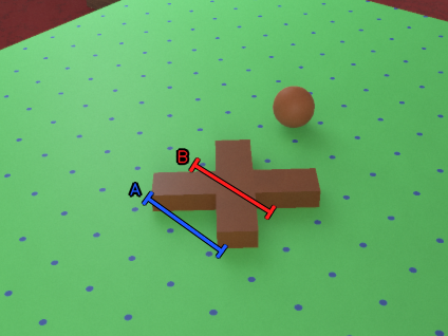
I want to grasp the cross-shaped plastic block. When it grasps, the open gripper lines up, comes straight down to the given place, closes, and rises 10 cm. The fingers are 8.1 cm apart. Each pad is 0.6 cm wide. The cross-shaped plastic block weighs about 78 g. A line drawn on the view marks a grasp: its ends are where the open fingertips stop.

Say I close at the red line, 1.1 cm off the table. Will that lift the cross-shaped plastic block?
Yes
